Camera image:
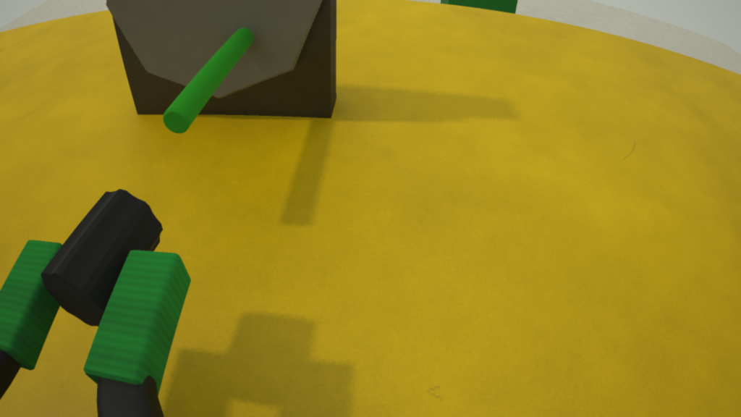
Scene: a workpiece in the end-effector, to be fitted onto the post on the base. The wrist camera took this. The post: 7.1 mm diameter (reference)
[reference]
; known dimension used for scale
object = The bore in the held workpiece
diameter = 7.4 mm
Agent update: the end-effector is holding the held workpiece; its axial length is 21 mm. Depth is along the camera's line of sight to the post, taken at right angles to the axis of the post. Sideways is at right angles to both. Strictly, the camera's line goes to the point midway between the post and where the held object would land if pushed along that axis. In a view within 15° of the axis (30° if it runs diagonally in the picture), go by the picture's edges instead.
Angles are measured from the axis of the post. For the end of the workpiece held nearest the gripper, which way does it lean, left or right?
left

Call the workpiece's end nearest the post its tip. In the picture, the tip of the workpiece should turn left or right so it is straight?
left

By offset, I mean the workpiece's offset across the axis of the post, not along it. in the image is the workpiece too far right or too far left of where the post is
too far right

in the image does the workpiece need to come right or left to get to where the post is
left

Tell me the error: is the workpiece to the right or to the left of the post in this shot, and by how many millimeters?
To the right, 3.7 millimeters
